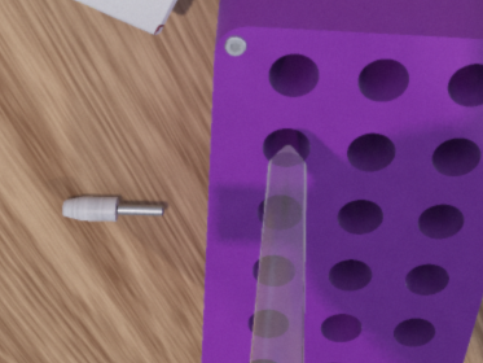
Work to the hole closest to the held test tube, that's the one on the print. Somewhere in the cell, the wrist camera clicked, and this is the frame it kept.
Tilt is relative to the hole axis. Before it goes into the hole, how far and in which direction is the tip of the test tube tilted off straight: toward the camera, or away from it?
3.7° away from the camera
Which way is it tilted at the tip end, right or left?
right
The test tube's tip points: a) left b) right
b
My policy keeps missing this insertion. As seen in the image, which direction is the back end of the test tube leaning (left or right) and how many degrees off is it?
Left, 4.0 degrees
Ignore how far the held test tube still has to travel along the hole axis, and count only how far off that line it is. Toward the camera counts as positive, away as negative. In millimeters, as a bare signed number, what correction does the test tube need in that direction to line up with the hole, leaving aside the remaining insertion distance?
-5.7
